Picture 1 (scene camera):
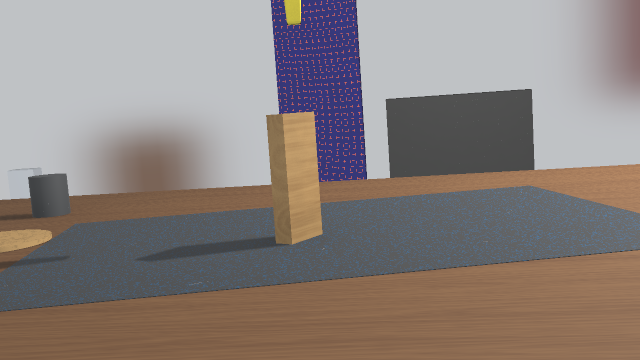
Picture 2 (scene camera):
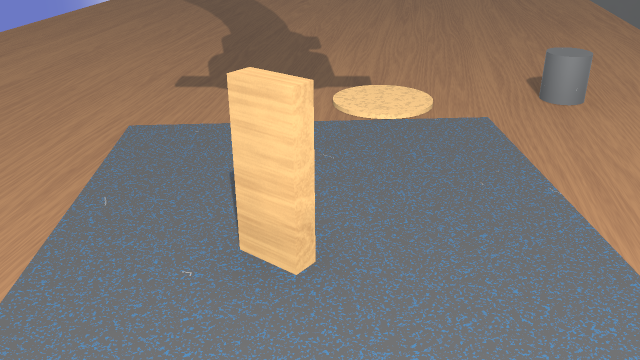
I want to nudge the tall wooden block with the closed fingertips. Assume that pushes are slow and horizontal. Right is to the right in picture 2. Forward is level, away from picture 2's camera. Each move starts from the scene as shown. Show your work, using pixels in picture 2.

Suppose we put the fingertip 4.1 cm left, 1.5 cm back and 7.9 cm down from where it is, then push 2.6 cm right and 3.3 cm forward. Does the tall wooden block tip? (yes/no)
Center of mass: (273, 172)
Path: (224, 115) to (289, 92)
The push is 8.5 cm up, and the edge of the base is 0.8 cm past the center of mass.
Tipping takes table friction over about 0.1, and most tables have more.
Answer: yes

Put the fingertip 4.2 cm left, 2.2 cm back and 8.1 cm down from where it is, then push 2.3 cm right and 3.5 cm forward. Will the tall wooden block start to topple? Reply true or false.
Center of mass: (273, 172)
Path: (218, 125) to (278, 100)
The push is 8.3 cm up, and the edge of the base is 0.8 cm past the center of mass.
Tipping takes table friction over about 0.1, and most tables have more.
Answer: true
